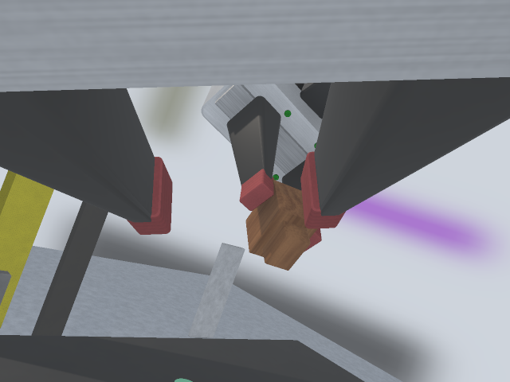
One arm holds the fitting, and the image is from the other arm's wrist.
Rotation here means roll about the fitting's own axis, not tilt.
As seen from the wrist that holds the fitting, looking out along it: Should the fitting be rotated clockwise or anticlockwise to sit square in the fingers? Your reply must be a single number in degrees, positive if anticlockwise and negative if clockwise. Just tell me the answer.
+18.9

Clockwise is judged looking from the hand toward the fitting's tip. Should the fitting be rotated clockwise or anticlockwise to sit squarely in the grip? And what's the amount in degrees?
Anticlockwise, 18.9°

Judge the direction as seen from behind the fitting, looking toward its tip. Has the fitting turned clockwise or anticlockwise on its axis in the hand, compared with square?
Clockwise
